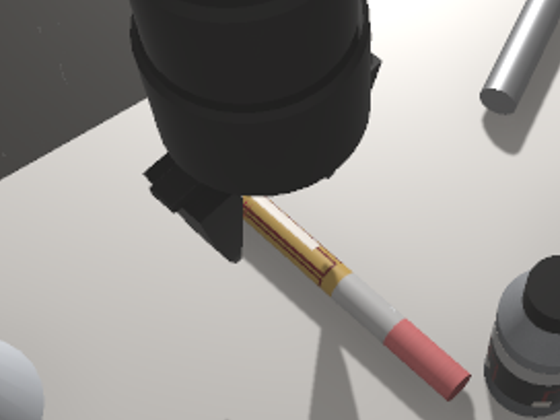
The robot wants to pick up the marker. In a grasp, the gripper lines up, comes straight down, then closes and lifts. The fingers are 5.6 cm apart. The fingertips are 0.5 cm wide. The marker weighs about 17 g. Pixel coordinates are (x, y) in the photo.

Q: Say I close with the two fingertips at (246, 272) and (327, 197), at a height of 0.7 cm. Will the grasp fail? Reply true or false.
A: false
